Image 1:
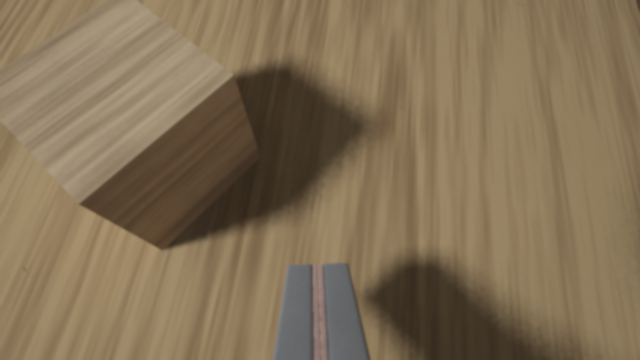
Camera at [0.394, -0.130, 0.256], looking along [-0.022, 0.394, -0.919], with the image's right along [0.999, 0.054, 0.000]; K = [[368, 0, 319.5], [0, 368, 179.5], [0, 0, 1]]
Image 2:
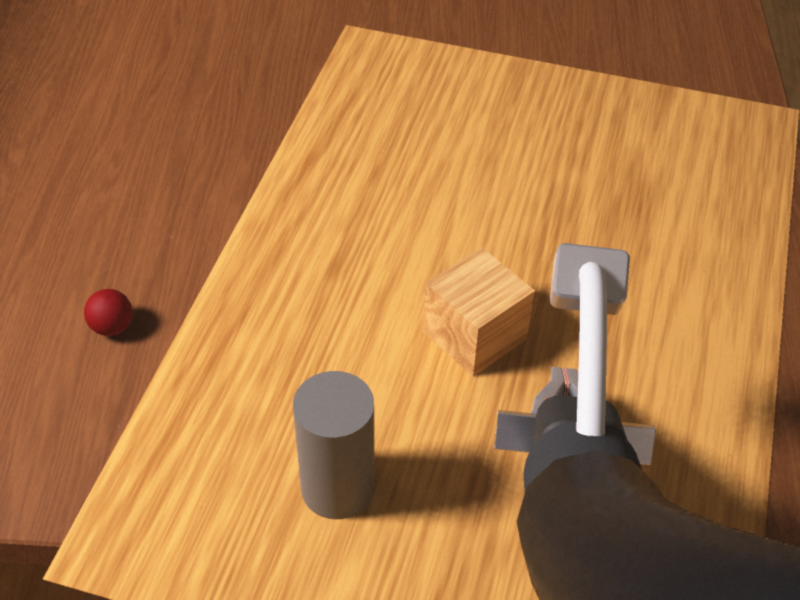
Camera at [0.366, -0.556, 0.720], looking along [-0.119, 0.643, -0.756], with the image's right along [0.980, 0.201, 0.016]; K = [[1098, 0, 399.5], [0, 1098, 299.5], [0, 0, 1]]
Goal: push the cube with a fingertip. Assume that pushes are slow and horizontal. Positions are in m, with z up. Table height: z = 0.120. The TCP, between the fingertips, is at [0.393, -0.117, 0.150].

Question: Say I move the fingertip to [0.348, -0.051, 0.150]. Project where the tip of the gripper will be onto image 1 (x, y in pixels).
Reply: [201, 87]

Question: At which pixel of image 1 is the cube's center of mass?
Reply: [143, 129]

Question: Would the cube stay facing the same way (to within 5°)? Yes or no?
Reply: No

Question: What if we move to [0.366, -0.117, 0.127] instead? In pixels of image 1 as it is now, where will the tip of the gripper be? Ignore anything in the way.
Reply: [241, 292]

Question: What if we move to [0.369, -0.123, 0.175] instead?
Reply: [205, 295]
